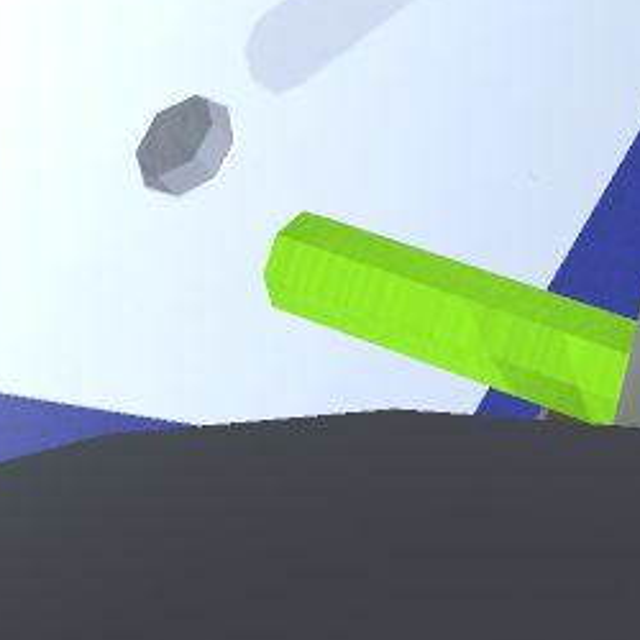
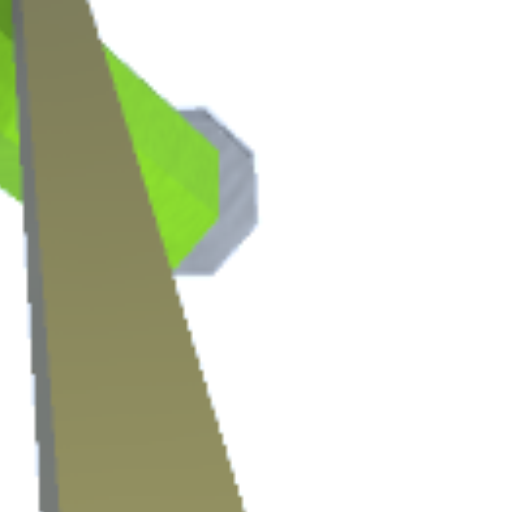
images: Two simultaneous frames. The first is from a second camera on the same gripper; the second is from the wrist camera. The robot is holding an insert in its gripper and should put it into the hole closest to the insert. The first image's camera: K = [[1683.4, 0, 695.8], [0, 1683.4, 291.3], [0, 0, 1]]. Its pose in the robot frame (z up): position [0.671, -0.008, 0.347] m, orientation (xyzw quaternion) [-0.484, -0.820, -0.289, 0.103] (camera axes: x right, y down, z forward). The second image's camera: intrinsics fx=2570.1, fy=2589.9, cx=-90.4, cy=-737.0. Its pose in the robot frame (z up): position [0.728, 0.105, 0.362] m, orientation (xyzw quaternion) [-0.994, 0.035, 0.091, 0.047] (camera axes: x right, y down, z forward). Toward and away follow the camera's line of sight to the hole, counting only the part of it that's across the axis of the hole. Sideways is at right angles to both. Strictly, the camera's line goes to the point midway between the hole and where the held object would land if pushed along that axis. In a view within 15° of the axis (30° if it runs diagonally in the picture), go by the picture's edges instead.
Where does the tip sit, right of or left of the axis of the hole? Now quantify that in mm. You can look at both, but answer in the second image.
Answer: Right, 0.7 mm

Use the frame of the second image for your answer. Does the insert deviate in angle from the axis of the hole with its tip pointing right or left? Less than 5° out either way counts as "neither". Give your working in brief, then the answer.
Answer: Tip at (145, 189)
10 mm back along its center line: (87, 142)
If it were straight, that would be at (127, 164)
The difference has a component of 39.3 px left
At about 15.74 px/mm, that's 39.3 / 15.74 = 2.5 mm
Its tail end leans asin(2.5 / 10) = 14° that way, so its tip points right
Answer: Right

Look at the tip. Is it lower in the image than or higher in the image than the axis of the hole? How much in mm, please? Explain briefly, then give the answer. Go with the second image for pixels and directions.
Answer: Tip at (145, 189), hole at (176, 189)
Gap along the axis ≈ 27.8 mm
Pushed straight in, it lands at (187, 249)
Its miss has a component of 59.9 px down in the image
Scale that way ≈ 14.0 px/mm
Offset = 59.9 / 14.0 = 4.3 mm
Answer: Lower, 4.3 mm

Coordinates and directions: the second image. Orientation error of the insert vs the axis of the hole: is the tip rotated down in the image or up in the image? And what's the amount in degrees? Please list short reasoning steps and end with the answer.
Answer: Tip at (145, 189)
10 mm back along its center line: (87, 142)
If it were straight, that would be at (127, 164)
The difference has a component of 24.1 px up in the image
At about 16.63 px/mm, that's 24.1 / 16.63 = 1.4 mm
Its tail end leans asin(1.4 / 10) = 8° that way, so its tip points down in the image
Answer: Down, 8°
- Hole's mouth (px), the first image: (188, 147)
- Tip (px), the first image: (300, 261)
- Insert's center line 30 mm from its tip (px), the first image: (542, 346)
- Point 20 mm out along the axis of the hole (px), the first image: (289, 229)
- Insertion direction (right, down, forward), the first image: [-0.70, -0.49, 0.52]
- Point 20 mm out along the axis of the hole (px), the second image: (146, 143)
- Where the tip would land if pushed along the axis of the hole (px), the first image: (156, 143)

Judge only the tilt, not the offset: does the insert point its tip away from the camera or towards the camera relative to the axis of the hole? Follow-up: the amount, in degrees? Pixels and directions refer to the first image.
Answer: Towards, 4°

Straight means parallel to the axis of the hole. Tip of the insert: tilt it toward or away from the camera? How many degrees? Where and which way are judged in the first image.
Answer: Away, 4°
